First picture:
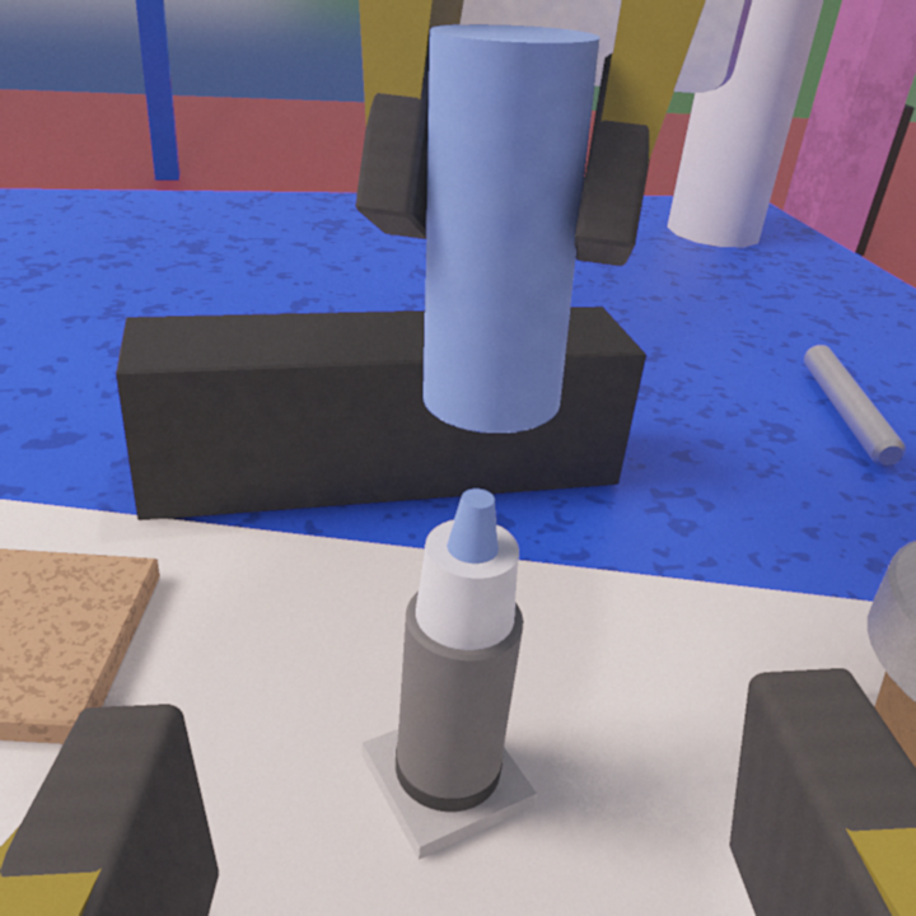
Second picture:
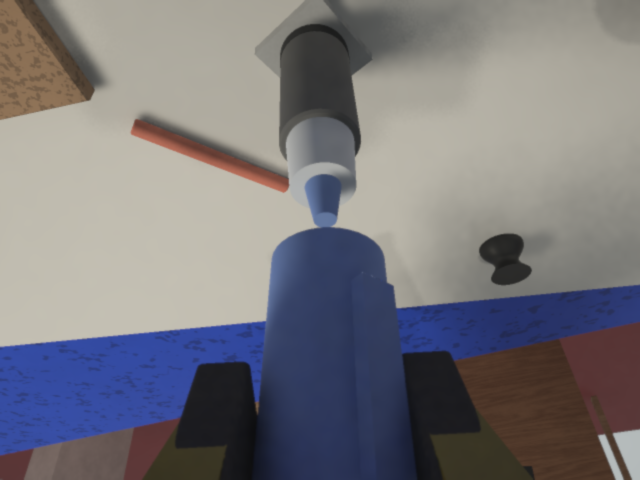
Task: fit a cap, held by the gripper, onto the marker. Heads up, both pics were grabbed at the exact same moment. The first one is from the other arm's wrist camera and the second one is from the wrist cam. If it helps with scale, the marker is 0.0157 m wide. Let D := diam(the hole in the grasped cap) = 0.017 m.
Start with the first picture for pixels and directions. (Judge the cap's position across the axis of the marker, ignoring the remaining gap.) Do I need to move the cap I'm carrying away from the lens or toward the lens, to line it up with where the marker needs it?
I need to move it toward the lens.
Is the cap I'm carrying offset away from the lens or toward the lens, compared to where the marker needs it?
It's offset away from the lens.
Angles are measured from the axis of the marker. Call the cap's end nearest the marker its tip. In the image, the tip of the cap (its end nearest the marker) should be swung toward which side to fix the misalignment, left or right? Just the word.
left
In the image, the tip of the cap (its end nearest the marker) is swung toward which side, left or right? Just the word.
right
